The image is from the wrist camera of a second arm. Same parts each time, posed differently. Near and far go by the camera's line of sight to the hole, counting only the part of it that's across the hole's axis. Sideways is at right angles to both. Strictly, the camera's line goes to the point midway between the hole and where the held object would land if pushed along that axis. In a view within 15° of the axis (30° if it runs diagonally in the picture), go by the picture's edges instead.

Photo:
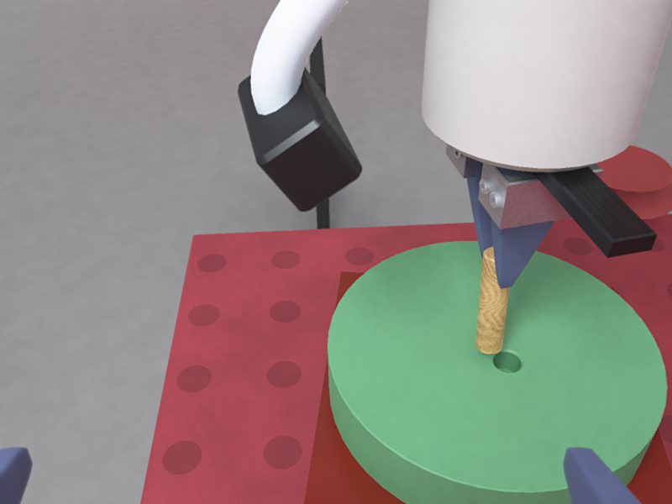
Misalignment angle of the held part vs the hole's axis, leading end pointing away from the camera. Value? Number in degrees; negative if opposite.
-6

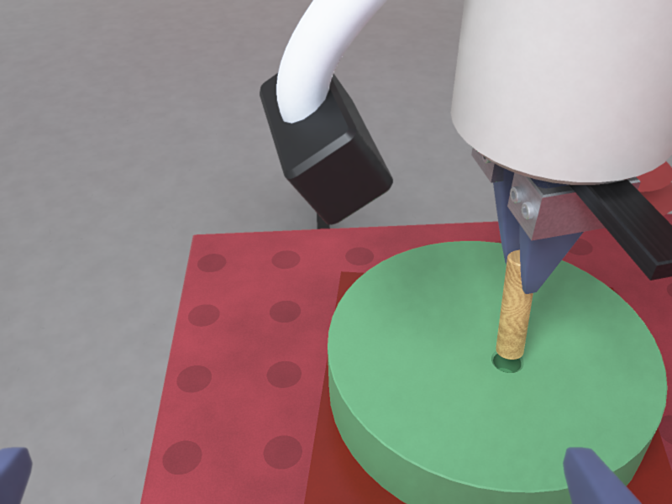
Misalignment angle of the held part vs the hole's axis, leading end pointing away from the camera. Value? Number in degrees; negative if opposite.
-6

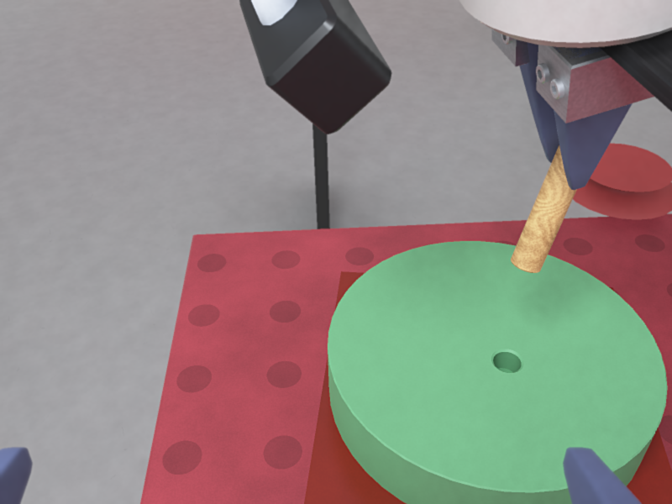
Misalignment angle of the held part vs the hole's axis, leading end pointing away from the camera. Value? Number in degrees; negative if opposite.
-18
